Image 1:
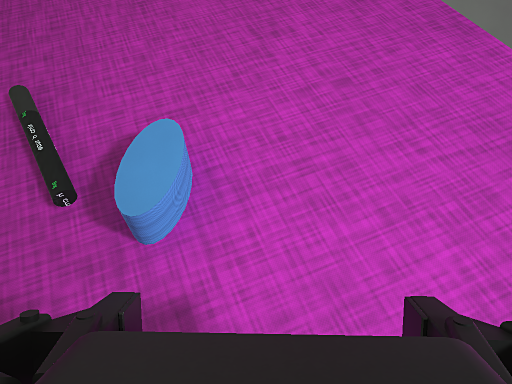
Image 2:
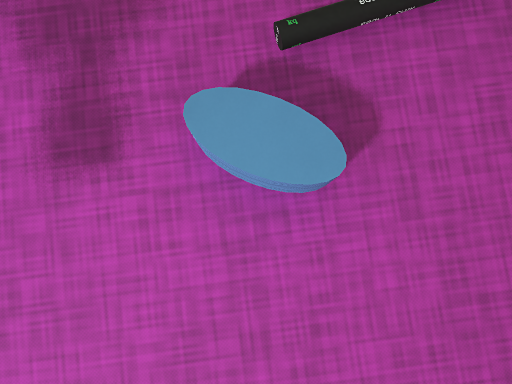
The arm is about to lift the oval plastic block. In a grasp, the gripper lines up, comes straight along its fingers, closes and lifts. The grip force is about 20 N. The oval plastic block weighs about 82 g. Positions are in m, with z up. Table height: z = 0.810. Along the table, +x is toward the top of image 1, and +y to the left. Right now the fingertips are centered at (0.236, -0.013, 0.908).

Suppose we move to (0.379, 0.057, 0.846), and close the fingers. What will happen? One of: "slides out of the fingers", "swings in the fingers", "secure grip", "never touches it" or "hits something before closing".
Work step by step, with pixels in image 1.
Open fingertips: (101, 141) and (222, 141)
Their height above the table: 0.036 m
Way in: clear.
The fingers overlap it by 0.007 m from their tips.
Width at the pads: 0.039 m
Once gripped, the pads press on it about 5° from head-on.
Weight: about 82 g
Center of mass: (157, 179)
The pads can hold that.
Answer: secure grip
